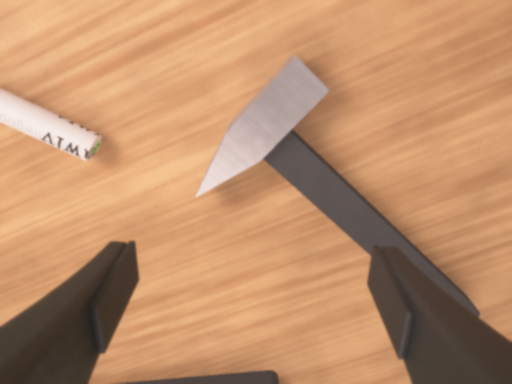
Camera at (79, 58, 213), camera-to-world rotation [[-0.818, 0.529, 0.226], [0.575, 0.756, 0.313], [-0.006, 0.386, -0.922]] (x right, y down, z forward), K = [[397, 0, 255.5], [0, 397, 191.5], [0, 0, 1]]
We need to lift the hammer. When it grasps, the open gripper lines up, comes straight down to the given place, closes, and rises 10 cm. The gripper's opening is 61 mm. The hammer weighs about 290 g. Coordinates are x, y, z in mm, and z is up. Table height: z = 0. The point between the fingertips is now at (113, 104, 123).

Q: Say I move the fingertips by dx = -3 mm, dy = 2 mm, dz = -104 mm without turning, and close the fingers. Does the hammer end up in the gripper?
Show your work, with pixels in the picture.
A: Open fingertips: (202, 148) and (322, 150)
Their height above the table: 20 mm
Way in: clear.
The fingers overlap it by 2 mm from their tips.
Width at the pads: 31 mm
Once gripped, the pads press on it about 10° from head-on.
Weight: about 290 g
Center of mass: (277, 136), 18 mm horizontally from the middle of where it's gripped
The pads can hold that.
Answer: Yes.

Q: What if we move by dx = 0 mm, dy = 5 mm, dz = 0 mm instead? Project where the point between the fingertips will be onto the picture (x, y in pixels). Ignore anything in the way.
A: (263, 274)

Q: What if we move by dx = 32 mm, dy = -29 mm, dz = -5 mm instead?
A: (96, 234)

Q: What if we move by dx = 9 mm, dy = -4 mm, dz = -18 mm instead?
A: (221, 235)
